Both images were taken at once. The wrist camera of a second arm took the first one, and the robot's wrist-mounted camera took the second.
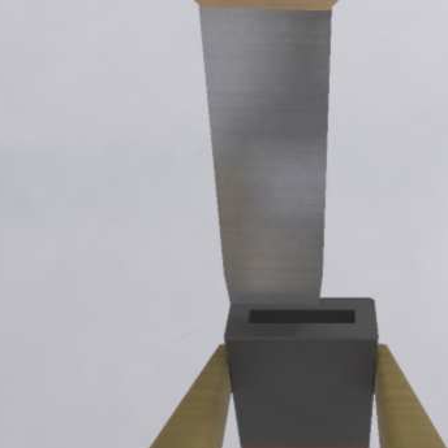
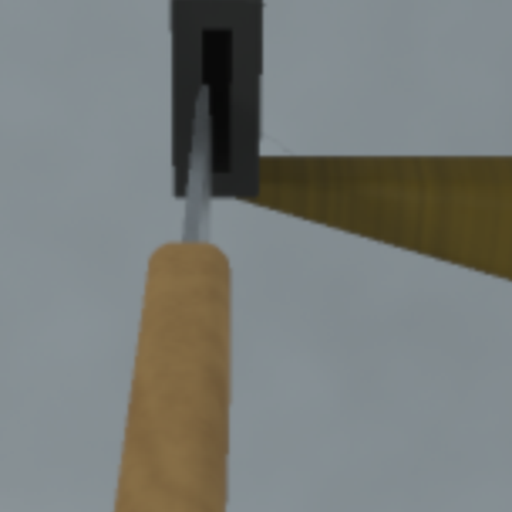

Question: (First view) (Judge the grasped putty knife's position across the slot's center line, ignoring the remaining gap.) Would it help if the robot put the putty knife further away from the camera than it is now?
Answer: No

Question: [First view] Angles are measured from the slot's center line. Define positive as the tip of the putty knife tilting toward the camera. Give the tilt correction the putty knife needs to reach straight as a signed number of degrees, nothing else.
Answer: -2

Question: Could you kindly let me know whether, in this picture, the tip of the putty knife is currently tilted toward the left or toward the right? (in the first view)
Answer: The tip is tilted toward the left.

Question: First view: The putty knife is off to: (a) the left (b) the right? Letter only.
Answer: a

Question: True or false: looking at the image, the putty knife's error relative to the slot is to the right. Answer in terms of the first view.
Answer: False

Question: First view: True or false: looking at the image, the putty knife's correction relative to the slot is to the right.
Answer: True
